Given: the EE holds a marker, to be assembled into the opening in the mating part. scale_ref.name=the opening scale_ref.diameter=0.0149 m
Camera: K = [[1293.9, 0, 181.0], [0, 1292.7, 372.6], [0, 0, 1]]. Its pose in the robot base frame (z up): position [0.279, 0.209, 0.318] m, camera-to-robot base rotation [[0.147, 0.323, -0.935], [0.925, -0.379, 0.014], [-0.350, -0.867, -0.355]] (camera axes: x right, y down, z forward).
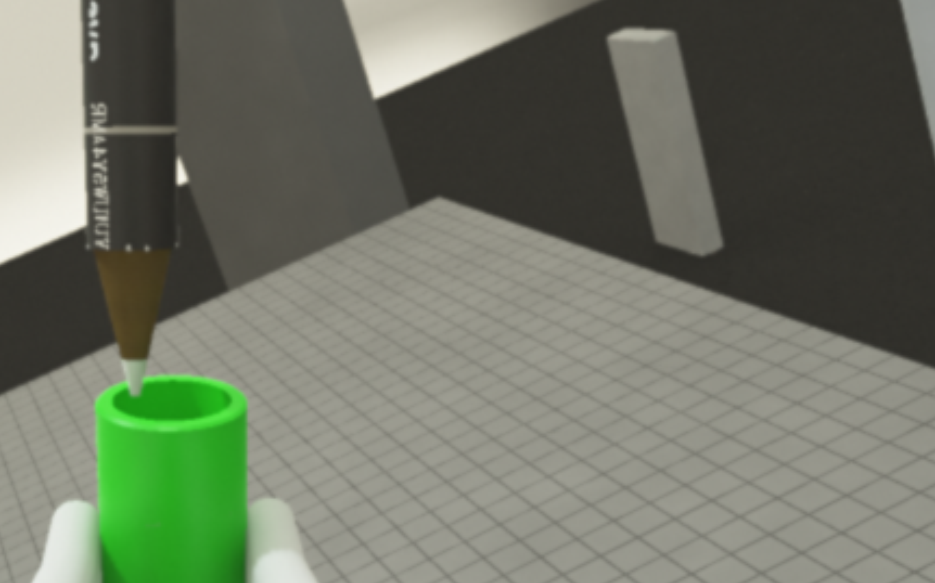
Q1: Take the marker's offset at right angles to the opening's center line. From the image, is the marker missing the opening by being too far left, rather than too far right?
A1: Yes
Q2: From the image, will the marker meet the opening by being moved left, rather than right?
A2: No
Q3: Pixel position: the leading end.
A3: (135, 395)
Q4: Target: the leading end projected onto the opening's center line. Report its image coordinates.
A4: (171, 398)
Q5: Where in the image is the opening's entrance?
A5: (171, 399)
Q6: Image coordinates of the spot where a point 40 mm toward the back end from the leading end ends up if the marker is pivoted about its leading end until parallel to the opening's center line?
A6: (127, 66)
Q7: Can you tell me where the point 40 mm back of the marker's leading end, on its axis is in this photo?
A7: (129, 65)
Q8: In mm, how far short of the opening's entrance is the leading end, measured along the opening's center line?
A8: 0.2 mm
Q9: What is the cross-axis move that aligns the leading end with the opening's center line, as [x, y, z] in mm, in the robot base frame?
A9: [2.0, 4.0, -1.5]
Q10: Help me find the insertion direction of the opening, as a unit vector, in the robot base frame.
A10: [0.00, -0.34, -0.94]
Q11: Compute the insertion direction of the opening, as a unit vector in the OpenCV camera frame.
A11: [0.01, 0.94, 0.33]
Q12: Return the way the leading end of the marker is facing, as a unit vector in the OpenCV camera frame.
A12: [0.01, 0.98, 0.18]
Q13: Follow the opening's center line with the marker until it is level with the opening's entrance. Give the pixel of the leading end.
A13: (135, 396)
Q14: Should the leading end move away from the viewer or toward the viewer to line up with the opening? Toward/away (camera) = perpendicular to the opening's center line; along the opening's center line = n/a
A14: toward
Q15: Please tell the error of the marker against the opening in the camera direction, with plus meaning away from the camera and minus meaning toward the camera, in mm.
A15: +1.5 mm
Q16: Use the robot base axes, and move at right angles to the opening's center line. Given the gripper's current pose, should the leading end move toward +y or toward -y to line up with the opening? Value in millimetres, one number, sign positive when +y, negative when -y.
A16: 4.0
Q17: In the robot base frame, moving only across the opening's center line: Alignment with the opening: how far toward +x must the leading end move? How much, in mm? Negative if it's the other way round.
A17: 2.0
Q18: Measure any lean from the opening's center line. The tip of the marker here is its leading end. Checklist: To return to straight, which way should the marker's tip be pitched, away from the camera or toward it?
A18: The tip should be pitched 8.5° away from the camera.
